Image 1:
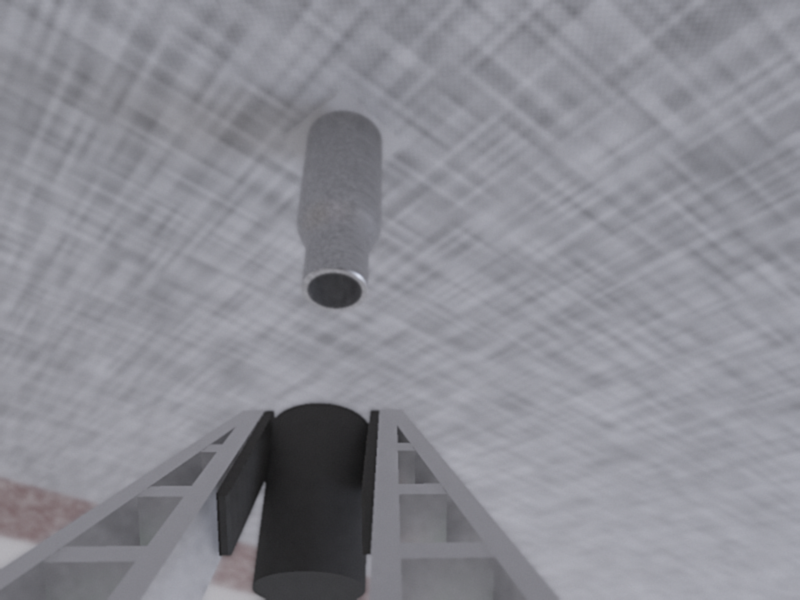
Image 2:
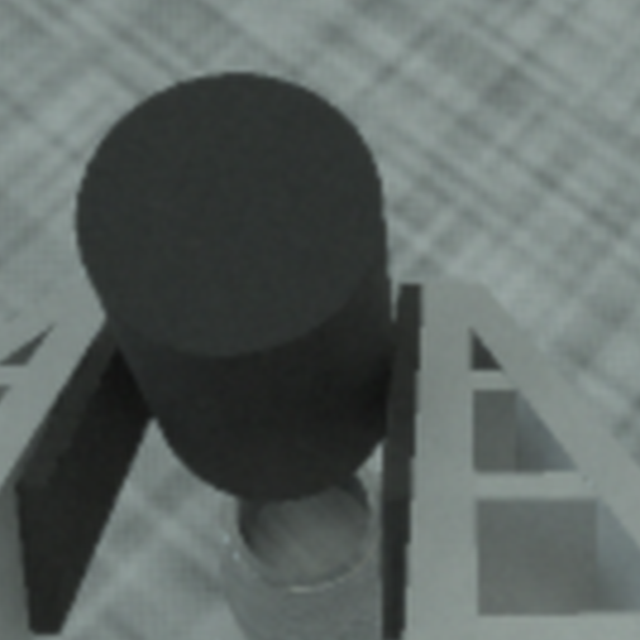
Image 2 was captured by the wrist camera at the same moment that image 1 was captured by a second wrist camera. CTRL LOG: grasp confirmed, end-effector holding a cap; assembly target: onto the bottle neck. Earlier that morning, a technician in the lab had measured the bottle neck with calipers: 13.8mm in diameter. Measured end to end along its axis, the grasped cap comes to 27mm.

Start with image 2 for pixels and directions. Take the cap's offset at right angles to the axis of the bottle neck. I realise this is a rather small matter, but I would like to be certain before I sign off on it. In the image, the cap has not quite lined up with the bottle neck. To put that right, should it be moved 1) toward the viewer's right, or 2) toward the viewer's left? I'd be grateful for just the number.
2
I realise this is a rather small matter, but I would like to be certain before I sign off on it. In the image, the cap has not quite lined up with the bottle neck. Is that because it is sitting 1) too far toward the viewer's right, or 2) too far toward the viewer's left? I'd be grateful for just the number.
1
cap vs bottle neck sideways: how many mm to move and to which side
1 mm, left
